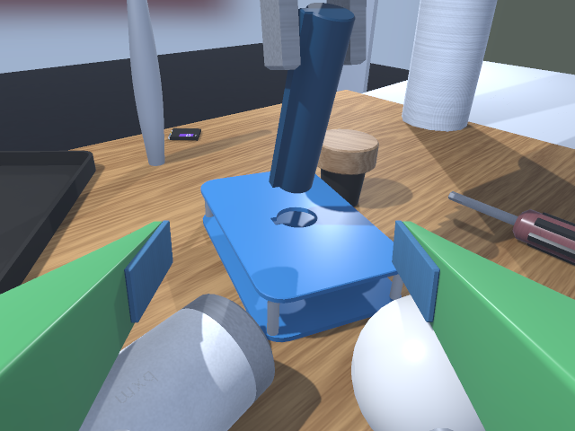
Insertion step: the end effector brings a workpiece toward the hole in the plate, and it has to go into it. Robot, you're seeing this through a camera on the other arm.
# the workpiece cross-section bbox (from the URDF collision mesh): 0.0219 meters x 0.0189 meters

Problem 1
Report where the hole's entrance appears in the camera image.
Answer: (297,217)

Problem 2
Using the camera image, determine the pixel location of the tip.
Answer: (293,182)

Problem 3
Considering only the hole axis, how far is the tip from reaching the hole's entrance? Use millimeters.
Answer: 21.3 mm

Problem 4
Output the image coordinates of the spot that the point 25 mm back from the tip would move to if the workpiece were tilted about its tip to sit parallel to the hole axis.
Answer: (295,133)

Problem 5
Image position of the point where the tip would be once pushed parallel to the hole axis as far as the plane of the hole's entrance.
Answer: (291,219)

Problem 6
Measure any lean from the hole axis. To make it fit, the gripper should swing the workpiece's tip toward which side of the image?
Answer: Right

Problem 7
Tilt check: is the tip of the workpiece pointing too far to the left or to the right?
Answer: left

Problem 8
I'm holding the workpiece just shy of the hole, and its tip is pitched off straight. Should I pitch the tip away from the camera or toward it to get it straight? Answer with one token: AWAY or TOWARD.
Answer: TOWARD

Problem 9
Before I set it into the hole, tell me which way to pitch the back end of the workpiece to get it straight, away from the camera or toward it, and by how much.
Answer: Away from the camera by 12°

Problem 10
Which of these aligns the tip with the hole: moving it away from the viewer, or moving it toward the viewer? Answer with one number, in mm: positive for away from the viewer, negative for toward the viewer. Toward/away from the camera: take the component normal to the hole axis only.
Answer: 2.6

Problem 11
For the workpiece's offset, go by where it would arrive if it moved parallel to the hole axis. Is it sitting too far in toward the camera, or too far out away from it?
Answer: Too far in toward the camera
